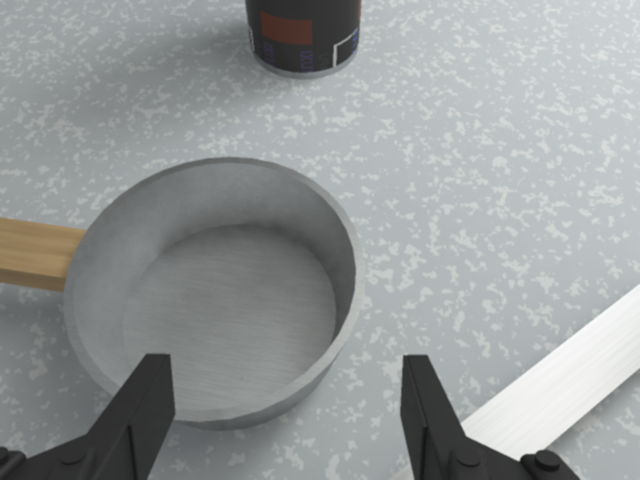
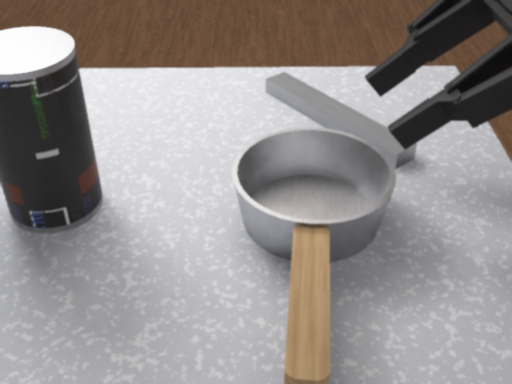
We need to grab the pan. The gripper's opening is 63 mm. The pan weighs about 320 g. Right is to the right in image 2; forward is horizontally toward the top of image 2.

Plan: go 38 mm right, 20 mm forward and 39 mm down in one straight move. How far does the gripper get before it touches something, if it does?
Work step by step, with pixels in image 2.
Path of the gripper's tip: [383, 110] to [423, 142]
Height above the table: 67 mm to 28 mm
Nothing is in the way.
Answer: All the way
